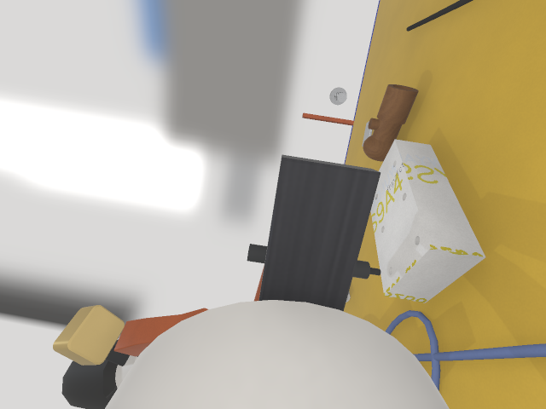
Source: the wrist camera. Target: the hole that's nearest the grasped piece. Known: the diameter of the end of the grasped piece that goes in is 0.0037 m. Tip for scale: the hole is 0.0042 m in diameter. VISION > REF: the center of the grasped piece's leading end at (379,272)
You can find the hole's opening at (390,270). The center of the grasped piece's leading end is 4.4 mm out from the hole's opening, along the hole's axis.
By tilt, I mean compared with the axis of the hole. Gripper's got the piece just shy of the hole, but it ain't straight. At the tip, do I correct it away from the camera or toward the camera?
Toward
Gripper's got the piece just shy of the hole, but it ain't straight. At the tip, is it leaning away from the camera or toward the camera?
Away
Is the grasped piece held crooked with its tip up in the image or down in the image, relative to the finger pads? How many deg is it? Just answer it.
0 degrees
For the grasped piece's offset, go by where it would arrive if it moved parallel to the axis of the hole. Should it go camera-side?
Yes.
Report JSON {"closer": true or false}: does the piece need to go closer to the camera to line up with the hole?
{"closer": true}
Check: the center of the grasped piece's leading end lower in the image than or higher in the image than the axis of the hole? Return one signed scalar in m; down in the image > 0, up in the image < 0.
0.0017
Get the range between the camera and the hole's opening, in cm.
16.0 cm
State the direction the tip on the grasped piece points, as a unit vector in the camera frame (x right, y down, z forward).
[0.99, 0.15, 0.01]
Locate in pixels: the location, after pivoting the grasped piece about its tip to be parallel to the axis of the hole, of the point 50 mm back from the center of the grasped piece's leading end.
(291,257)
